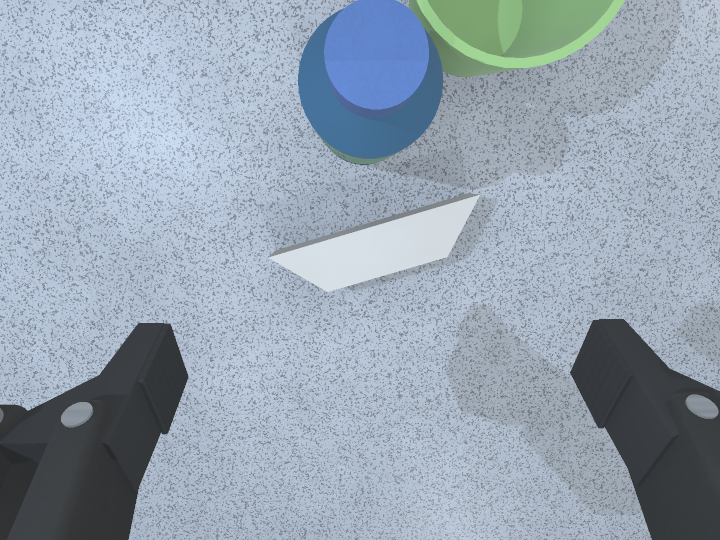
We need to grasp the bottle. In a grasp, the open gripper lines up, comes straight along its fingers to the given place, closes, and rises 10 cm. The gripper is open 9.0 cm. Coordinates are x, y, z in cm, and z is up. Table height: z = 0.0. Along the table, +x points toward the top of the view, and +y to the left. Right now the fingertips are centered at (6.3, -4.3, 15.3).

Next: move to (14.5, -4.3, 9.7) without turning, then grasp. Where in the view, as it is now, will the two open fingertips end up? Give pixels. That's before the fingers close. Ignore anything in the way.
(227, 31) and (517, 32)

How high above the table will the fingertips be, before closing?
9.7 cm

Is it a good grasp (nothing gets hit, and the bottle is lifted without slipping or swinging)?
Yes.
